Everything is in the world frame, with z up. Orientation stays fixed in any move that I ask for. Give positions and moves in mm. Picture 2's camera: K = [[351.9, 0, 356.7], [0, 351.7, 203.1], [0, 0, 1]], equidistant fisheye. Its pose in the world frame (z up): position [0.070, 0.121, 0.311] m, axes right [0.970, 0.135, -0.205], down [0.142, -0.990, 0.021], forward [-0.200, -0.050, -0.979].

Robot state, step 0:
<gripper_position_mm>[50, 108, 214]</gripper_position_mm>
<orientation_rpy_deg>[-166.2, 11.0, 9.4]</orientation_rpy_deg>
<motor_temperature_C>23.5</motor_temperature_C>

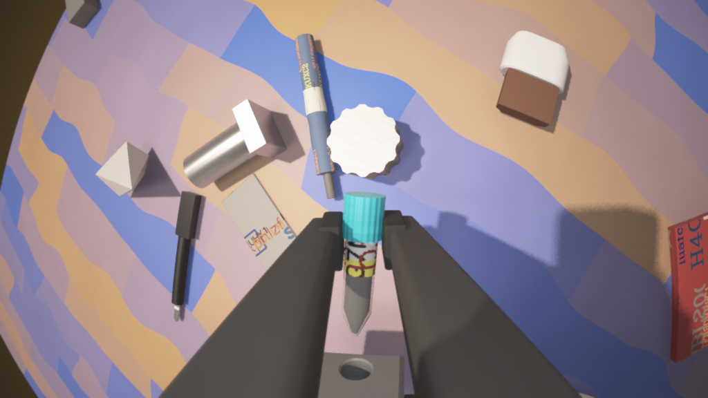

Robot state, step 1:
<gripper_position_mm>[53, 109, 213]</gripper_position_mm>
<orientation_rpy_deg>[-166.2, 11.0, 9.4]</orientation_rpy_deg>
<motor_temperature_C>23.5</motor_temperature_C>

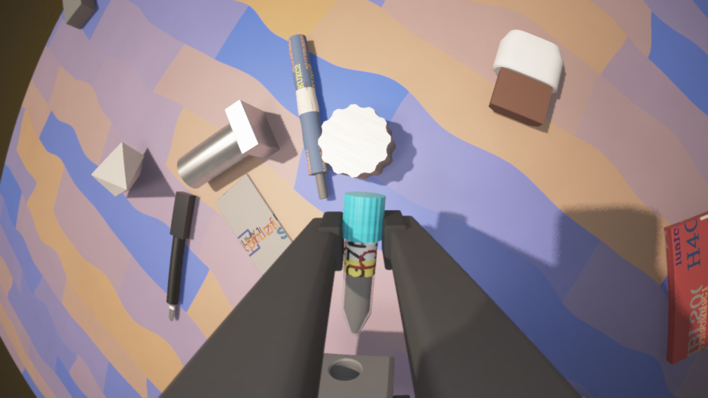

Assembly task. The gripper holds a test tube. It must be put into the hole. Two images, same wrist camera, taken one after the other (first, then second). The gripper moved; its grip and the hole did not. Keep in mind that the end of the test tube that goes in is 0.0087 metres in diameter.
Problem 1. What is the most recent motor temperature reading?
23.5 C
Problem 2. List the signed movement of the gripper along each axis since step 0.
[3, 1, -1]
